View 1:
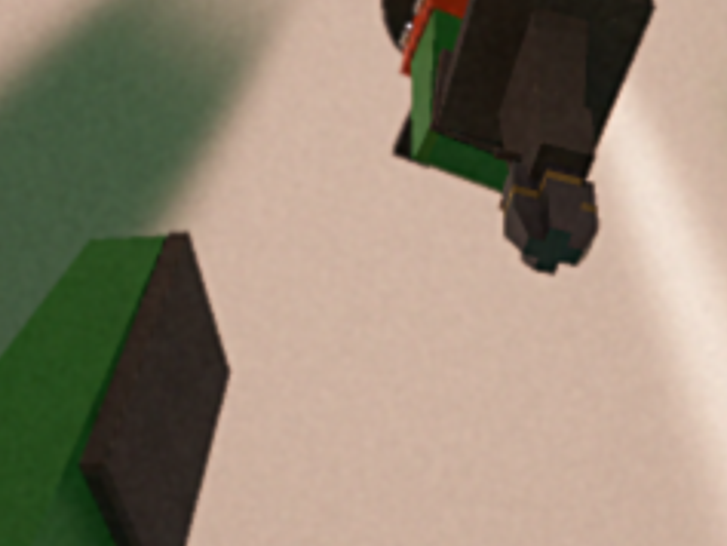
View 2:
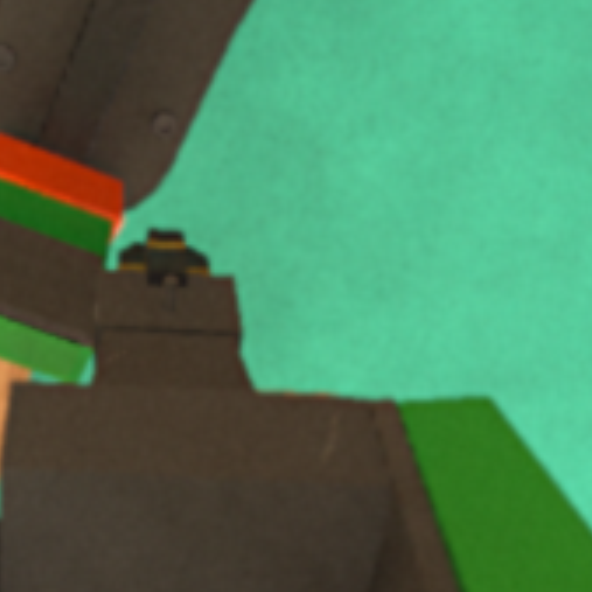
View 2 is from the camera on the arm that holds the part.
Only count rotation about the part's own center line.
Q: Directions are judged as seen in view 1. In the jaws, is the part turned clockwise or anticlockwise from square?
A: Anticlockwise
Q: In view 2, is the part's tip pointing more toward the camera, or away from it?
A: Away
